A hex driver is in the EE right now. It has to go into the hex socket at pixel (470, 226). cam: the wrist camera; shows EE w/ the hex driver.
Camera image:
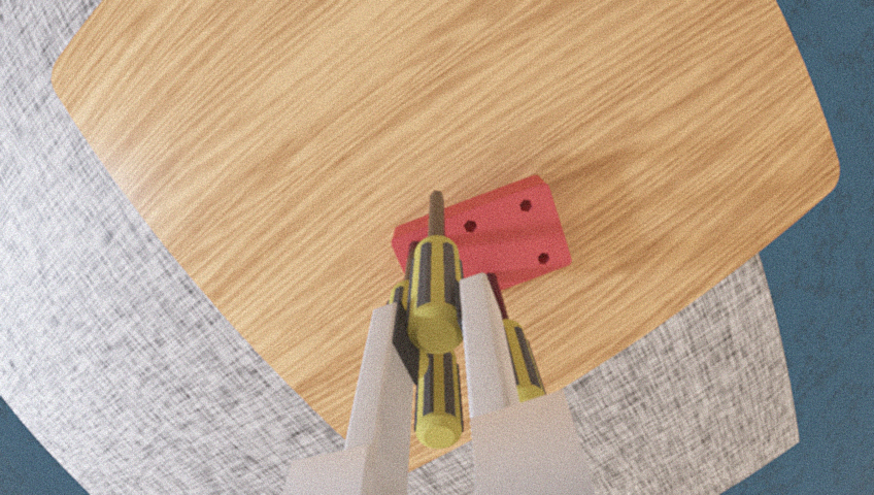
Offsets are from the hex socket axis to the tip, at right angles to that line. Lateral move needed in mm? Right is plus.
16.4 mm

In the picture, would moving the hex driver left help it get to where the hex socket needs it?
No

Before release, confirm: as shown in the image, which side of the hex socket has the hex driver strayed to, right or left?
Left

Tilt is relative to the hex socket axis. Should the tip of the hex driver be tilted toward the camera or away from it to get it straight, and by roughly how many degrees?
Away from the camera, 4°

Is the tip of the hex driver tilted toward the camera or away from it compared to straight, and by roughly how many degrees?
Toward the camera, 4°

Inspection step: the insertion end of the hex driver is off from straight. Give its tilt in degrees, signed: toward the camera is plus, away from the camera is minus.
4°

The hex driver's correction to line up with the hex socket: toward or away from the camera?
Away

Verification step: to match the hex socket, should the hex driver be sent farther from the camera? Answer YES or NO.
YES
